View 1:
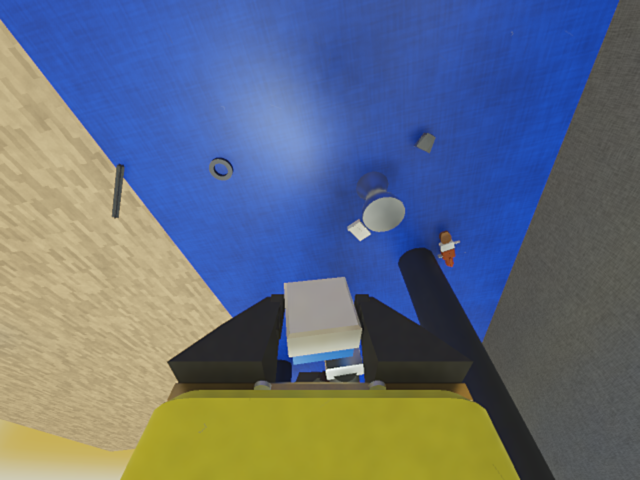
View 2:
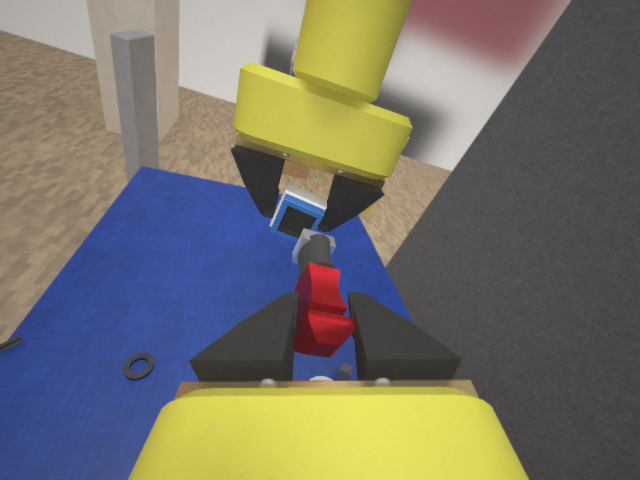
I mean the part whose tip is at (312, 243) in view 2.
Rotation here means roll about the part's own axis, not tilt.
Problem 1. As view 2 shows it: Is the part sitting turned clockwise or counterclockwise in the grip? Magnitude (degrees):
clockwise, 24.2 deg
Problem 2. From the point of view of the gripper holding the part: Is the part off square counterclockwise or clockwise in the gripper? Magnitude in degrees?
clockwise, 24.2 deg
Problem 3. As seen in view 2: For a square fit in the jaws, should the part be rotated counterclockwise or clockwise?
counterclockwise
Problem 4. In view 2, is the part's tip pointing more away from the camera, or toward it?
away
